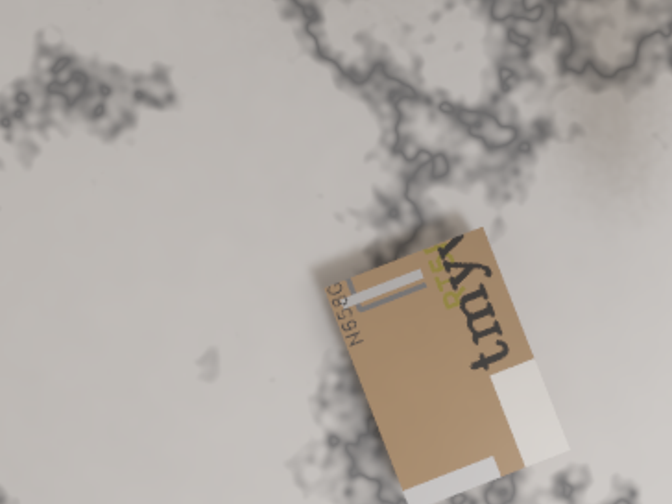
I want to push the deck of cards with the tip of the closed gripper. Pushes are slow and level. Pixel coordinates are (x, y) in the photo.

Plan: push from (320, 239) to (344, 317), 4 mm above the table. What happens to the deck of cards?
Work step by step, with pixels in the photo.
In the photo, it goes mostly down.
The center of mass is at (445, 368).
The push's line passes left of the center of mass.
Pushing down, left of the center of mass, turns it counterclockwise.
Answer: It slides, and turns counterclockwise by about 10° (seen from above).
